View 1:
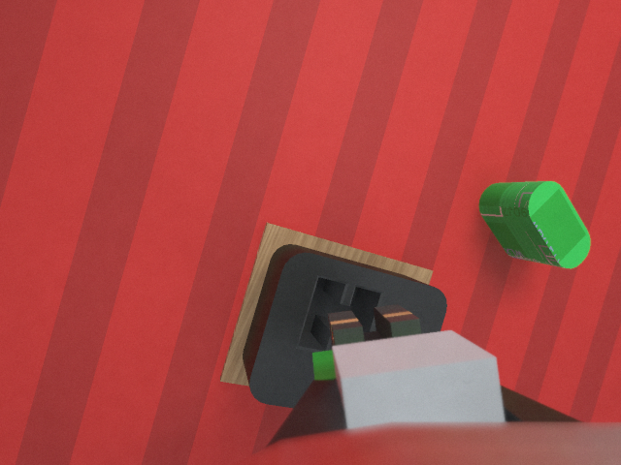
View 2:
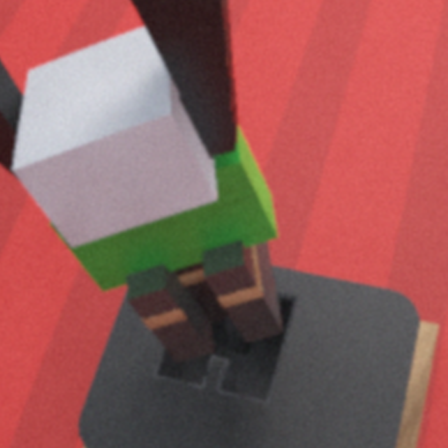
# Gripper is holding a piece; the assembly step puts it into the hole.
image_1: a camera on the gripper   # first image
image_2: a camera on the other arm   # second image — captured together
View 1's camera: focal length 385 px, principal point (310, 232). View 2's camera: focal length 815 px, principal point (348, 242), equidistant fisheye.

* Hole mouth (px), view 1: (341, 319)
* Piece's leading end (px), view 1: (366, 343)
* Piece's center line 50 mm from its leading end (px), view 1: (400, 397)
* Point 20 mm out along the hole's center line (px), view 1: (359, 336)
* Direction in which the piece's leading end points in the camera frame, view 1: [-0.02, 0.02, 1.00]
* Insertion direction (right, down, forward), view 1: [-0.27, -0.10, 0.96]
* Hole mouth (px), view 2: (226, 335)
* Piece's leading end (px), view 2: (225, 304)
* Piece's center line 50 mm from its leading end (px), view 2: (139, 167)
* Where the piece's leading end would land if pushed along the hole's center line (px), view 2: (233, 343)
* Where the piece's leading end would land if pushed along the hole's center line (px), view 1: (345, 324)
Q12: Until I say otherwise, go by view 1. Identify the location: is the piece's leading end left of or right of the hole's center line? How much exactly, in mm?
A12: Right, 2 mm
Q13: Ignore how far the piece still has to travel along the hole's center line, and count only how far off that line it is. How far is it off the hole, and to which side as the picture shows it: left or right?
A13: 2 mm to the right
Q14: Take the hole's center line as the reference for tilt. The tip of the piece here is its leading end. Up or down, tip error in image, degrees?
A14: Down 7°
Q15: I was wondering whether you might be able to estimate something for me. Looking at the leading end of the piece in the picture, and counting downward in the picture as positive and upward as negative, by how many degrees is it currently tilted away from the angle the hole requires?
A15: +7°
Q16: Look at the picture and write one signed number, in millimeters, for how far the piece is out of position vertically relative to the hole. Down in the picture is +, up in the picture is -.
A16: +2 mm
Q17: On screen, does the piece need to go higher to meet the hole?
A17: Yes
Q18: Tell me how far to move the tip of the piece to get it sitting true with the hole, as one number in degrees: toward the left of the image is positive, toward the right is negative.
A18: 15°
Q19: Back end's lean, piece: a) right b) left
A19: b
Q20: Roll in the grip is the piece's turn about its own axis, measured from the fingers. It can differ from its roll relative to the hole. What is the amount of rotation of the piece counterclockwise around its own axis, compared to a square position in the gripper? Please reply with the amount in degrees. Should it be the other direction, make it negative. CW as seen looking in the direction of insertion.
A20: 8
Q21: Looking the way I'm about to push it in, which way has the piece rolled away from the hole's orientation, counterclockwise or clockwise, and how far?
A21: Counterclockwise, 24°.
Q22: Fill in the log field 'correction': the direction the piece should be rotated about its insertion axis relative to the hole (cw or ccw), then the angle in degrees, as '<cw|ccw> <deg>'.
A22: cw 24
